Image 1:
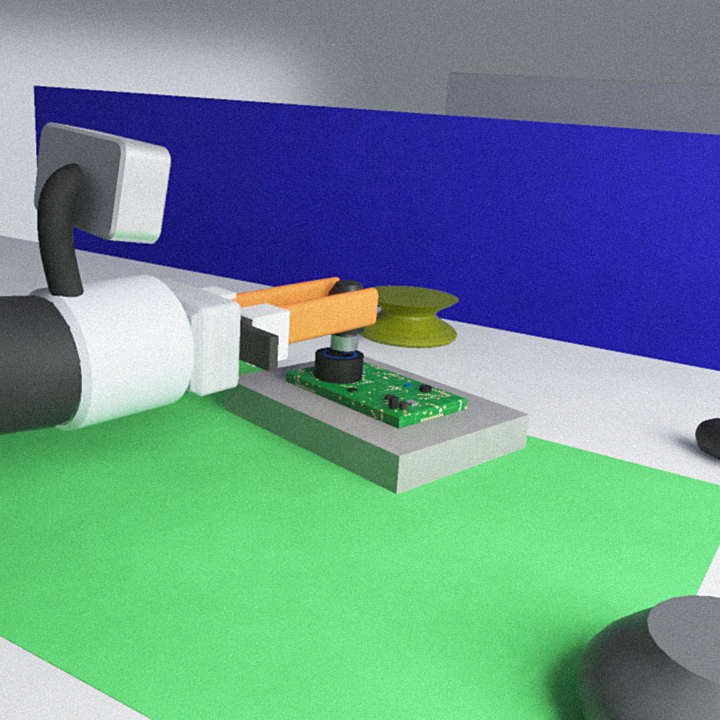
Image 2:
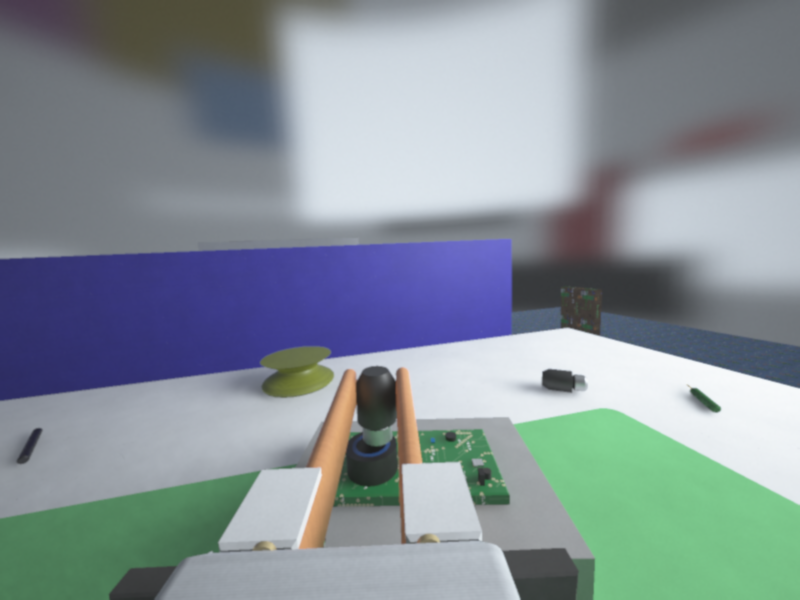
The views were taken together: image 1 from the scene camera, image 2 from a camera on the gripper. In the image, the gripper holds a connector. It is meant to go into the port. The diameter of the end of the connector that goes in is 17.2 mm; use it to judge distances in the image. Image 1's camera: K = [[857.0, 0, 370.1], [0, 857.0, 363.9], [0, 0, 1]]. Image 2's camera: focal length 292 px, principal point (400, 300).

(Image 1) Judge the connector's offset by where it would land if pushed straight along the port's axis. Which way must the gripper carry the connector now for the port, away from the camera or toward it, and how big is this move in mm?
Away from the camera, 3.5 mm.
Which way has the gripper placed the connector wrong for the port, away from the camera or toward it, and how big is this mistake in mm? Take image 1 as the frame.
Toward the camera, 3.5 mm.
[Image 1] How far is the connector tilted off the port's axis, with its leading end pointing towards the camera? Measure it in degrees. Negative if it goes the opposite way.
-2
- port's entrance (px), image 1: (339, 353)
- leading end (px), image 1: (343, 350)
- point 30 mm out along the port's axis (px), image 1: (342, 306)
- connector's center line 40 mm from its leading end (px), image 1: (348, 287)
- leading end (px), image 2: (377, 440)
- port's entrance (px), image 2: (371, 444)
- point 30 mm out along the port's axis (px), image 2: (367, 396)
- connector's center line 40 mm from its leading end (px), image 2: (375, 376)
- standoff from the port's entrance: 2.8 mm
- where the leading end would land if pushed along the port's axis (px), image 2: (378, 444)
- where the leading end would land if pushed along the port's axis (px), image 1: (343, 355)
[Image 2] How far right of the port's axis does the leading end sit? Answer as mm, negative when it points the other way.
4.1
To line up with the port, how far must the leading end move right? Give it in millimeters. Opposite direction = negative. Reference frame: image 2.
-4.1
